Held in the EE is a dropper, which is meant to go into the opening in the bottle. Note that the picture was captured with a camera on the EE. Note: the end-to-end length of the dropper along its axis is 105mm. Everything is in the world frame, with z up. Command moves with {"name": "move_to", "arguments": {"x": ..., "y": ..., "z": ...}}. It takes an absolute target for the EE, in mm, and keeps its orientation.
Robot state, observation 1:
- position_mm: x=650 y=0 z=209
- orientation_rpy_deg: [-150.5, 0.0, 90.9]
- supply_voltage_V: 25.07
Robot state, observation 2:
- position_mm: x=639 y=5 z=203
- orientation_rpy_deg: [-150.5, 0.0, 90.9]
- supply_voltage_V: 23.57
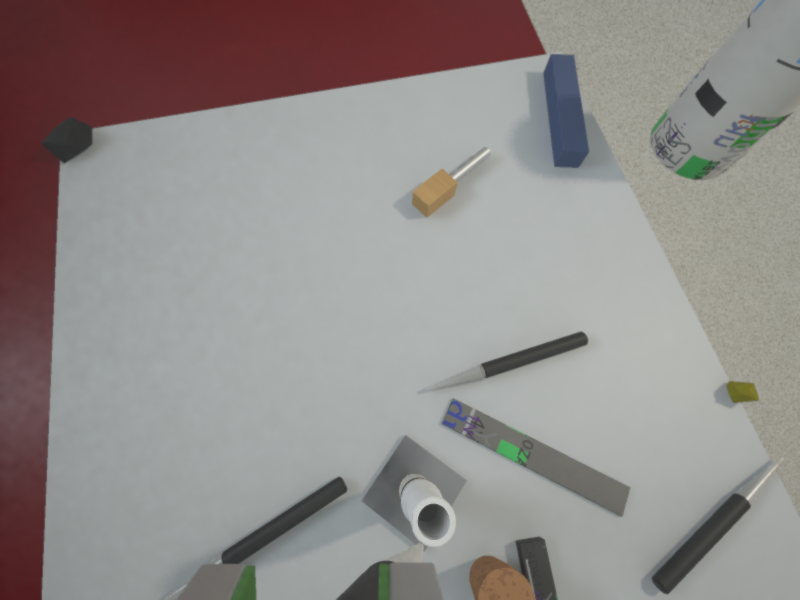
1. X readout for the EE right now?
639 mm
